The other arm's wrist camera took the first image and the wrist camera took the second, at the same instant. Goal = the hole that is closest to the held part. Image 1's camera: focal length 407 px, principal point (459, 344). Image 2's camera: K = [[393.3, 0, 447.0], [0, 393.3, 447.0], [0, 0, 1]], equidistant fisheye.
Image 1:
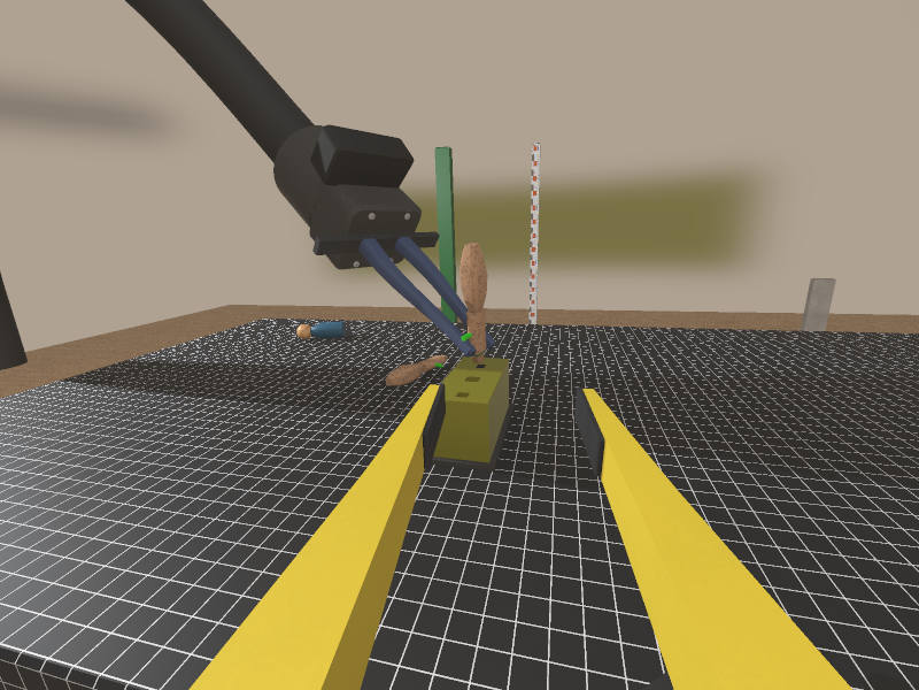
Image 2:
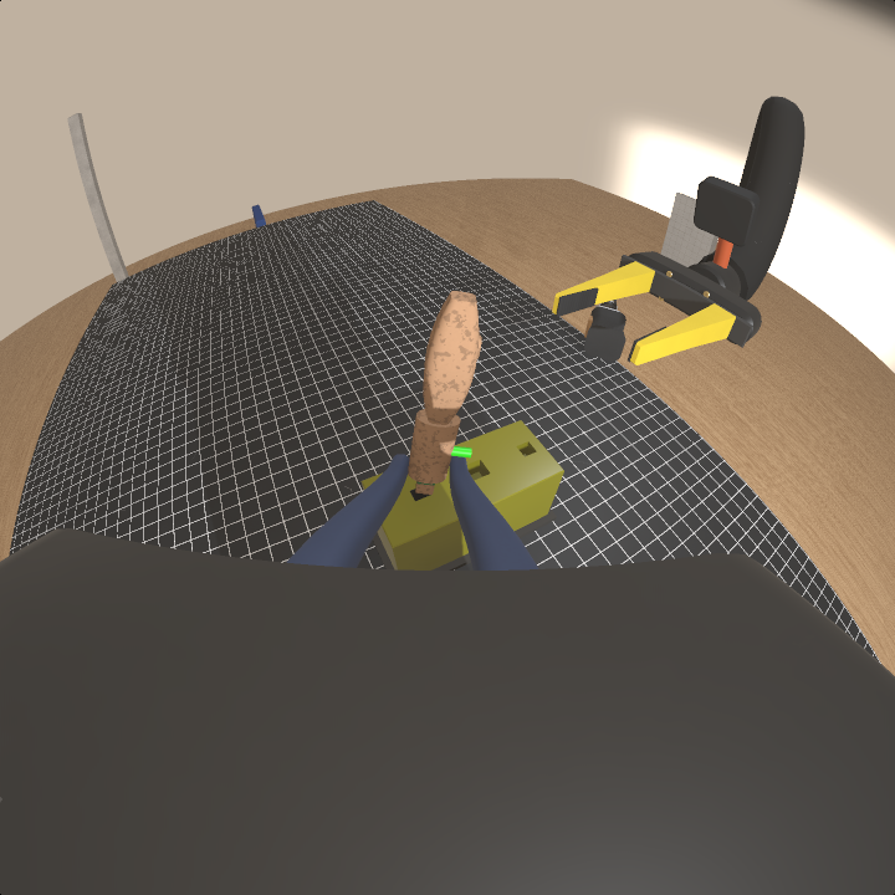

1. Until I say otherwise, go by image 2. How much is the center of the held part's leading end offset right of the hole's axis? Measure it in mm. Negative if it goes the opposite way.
+1.5

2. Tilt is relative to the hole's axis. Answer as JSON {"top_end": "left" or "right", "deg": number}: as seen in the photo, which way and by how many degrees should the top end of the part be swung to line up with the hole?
{"top_end": "left", "deg": 9.8}

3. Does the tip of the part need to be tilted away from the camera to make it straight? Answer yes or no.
yes

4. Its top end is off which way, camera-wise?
Away from the camera.

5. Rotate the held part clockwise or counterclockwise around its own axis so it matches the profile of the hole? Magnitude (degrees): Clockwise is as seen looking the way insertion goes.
27.1° counterclockwise

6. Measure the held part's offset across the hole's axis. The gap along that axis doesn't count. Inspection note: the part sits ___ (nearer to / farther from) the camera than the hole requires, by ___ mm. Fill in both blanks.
Nearer to, 1.0 mm

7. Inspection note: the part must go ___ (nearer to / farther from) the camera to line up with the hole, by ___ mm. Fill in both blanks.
Farther from, 1.0 mm
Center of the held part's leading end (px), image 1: (478, 361)
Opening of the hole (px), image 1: (480, 366)
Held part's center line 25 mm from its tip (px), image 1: (476, 328)
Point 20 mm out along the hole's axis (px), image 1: (480, 338)
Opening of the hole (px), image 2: (420, 492)
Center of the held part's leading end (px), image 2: (424, 489)
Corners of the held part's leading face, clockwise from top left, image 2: (416, 483), (432, 485), (432, 495), (415, 493)
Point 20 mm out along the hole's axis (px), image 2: (418, 462)
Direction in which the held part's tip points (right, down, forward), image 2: [-0.17, 0.71, 0.69]
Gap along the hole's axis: 3.7 mm
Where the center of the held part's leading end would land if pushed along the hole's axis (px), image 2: (424, 494)
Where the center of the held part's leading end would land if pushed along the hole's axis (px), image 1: (478, 366)

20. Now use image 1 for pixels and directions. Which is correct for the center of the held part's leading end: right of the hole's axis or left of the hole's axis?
Left

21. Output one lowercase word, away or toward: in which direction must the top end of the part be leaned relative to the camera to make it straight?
away

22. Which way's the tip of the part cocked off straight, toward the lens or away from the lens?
Away
